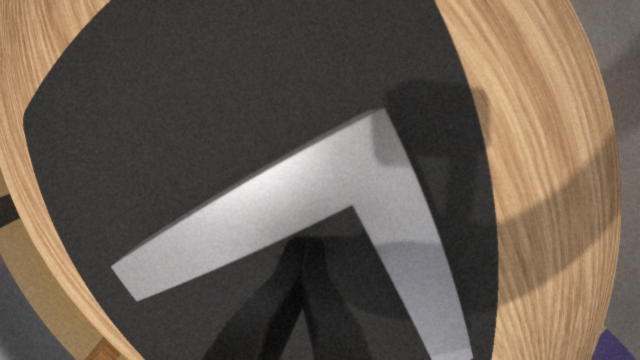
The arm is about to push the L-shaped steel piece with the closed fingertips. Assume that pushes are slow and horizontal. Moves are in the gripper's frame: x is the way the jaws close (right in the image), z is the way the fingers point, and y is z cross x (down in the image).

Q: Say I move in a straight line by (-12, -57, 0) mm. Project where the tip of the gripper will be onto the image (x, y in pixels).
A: (275, 147)

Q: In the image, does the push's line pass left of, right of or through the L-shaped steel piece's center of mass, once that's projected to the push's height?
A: Left of it

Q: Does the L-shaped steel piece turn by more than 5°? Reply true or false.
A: true
